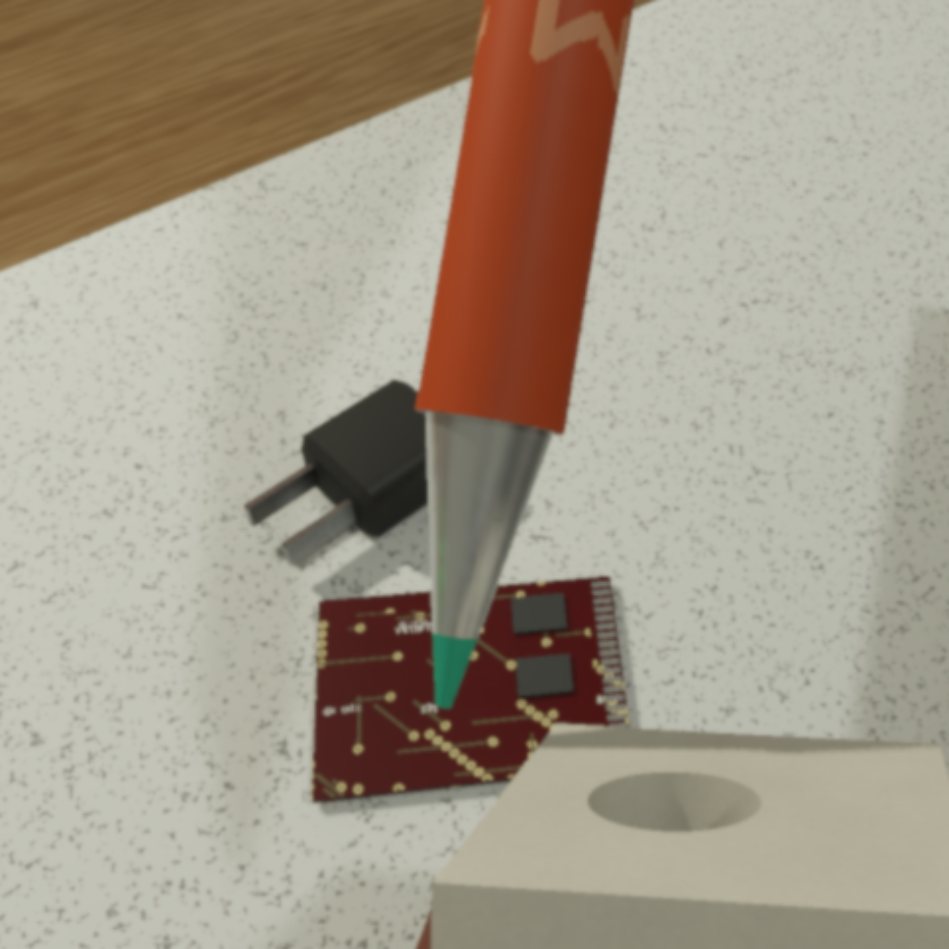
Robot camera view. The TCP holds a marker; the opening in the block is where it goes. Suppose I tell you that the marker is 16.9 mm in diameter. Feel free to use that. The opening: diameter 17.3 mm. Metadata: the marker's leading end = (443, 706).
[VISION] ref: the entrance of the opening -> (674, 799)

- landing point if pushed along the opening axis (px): (442, 745)
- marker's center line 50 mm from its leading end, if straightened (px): (449, 254)

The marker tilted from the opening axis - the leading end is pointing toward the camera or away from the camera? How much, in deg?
toward, 6°

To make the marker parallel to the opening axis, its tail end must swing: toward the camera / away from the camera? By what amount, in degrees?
toward, 6°
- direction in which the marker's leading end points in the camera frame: [-0.15, 0.99, -0.07]
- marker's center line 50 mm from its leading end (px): (516, 267)

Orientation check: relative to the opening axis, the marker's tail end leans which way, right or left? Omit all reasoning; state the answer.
right

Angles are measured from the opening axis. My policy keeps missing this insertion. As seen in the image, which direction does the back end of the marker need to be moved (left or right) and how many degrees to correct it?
Left, 8 degrees

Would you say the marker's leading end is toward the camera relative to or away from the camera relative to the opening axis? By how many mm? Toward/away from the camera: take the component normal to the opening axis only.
away, 18.7 mm

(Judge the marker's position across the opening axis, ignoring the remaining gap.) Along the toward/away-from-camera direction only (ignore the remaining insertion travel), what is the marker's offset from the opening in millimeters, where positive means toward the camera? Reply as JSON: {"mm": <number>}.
{"mm": -18.7}
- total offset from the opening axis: 30.6 mm
